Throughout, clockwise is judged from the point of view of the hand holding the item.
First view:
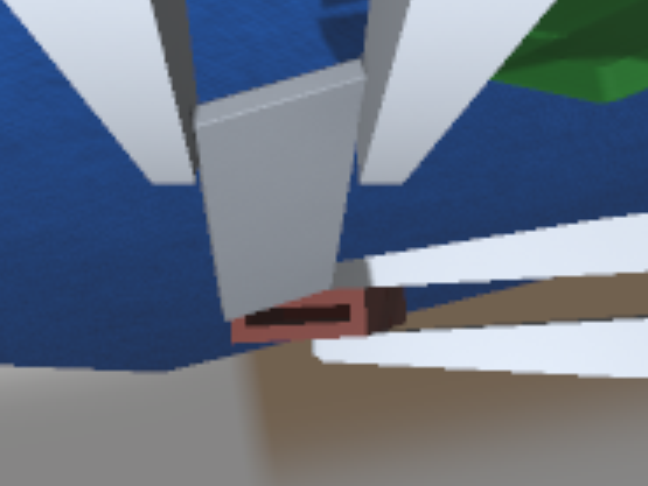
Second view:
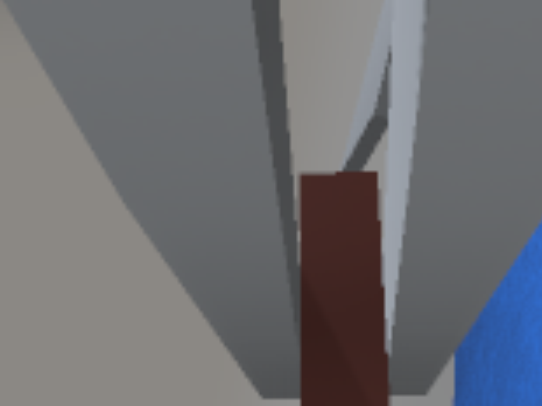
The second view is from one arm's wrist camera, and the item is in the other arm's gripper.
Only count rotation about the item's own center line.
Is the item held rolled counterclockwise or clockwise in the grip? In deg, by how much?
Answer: Counterclockwise, 18 deg

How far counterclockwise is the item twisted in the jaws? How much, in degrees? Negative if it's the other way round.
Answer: 18

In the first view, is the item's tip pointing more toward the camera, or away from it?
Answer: Away
